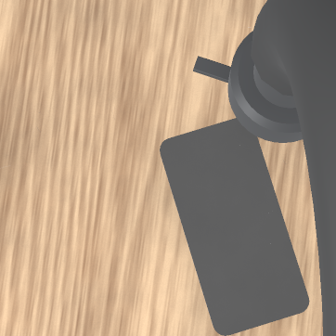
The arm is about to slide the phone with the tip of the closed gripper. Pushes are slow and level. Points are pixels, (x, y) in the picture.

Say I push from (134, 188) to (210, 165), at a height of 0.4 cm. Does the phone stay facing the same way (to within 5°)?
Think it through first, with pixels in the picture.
In the picture, it goes mostly right.
The center of mass is at (233, 225).
The push's line passes above the center of mass.
Pushing right, above the center of mass, turns it clockwise.
Answer: No
